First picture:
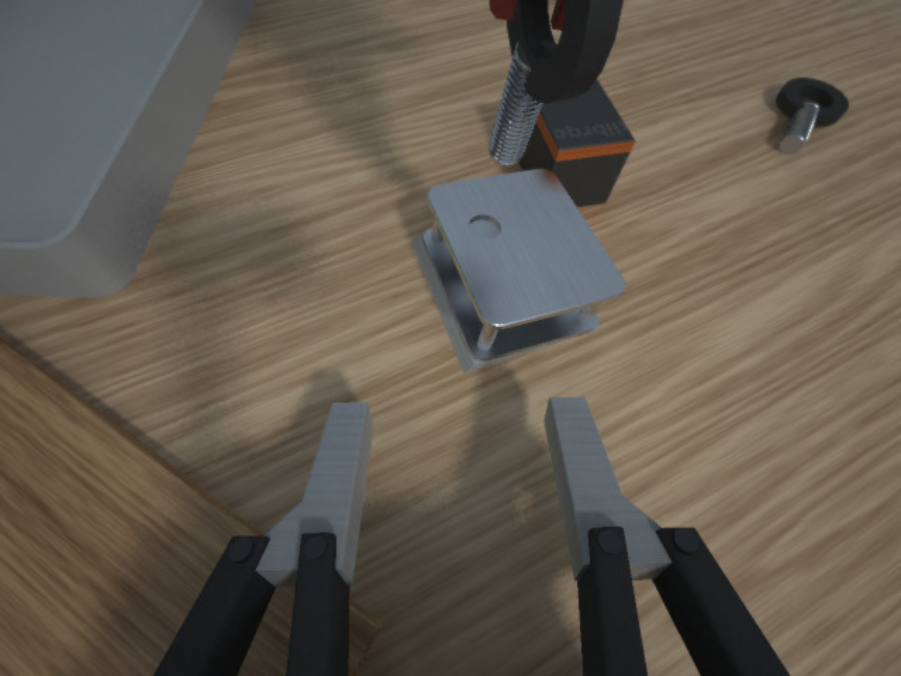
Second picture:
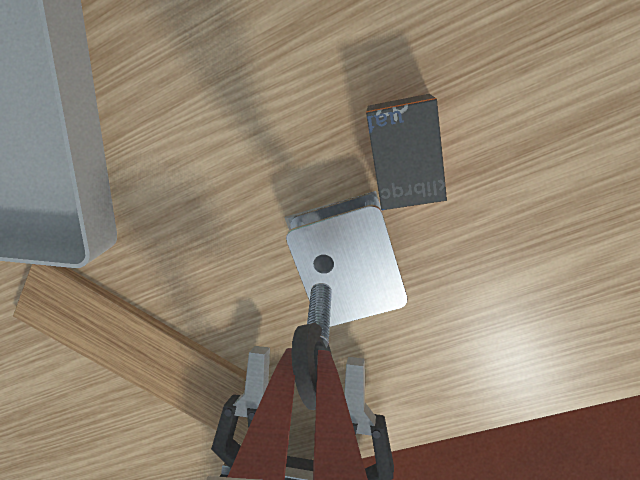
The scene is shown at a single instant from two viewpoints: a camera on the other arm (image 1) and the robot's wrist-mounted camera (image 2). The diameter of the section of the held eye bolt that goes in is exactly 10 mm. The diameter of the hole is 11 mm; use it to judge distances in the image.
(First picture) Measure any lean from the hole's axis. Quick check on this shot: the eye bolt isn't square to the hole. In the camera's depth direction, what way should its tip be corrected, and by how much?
Toward the camera, 16°
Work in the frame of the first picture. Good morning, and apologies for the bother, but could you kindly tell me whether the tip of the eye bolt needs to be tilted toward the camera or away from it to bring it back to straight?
Toward
